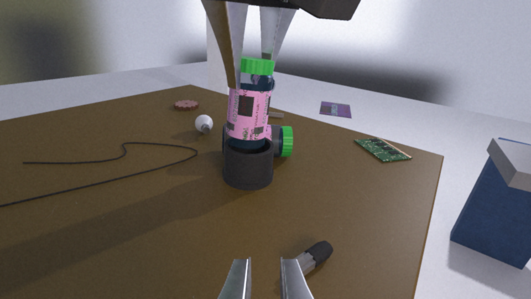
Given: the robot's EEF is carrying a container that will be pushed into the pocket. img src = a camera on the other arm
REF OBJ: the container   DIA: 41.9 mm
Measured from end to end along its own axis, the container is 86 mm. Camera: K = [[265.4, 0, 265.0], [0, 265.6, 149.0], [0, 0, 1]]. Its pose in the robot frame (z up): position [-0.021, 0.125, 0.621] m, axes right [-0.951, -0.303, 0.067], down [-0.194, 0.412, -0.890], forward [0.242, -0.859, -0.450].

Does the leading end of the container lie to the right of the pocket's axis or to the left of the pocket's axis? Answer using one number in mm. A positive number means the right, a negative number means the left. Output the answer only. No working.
-4.9
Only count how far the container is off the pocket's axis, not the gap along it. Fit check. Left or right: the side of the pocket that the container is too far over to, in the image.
Left
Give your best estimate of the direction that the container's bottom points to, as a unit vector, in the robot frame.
[0.03, 0.09, -1.00]
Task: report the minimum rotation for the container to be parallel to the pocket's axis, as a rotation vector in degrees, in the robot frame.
[-5, 2, 0]
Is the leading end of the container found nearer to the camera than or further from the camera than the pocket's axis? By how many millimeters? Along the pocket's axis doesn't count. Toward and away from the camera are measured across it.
Unclear from this view: somewhere between 9.0 mm nearer and 2.0 mm further. I'd look again from closer, or from another side.
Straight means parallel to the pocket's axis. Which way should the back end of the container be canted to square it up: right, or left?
It should be canted left.
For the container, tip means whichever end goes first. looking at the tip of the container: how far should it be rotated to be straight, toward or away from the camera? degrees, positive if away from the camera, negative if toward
+4°
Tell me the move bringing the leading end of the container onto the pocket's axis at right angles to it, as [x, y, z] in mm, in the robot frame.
[-4.2, -2.8, 0.0]
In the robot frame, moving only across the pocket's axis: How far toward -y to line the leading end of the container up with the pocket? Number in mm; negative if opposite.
2.8
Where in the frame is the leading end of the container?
(244, 142)
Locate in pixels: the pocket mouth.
(249, 144)
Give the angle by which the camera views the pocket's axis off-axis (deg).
64°
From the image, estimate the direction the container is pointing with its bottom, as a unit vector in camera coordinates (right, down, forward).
[-0.13, 0.92, 0.38]
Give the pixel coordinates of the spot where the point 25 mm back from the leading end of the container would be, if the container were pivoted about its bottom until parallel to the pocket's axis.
(245, 120)
